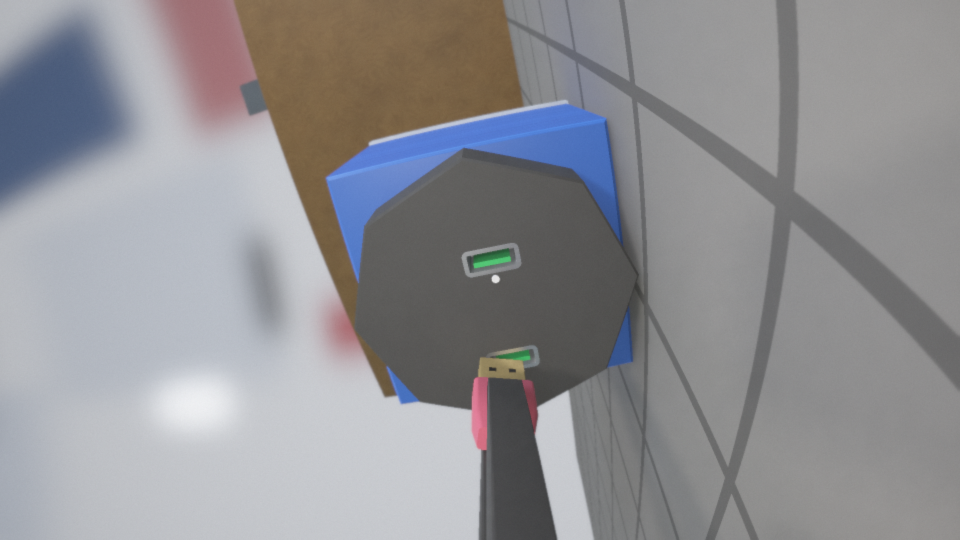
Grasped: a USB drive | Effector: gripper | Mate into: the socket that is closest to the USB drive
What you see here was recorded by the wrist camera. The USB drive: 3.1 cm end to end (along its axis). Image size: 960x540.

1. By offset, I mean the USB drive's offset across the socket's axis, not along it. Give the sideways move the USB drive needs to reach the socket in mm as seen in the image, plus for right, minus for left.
+3.5 mm

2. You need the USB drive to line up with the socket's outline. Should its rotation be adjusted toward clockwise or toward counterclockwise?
It should be adjusted toward counterclockwise.

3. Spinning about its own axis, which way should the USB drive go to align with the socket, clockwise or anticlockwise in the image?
It should go anticlockwise.
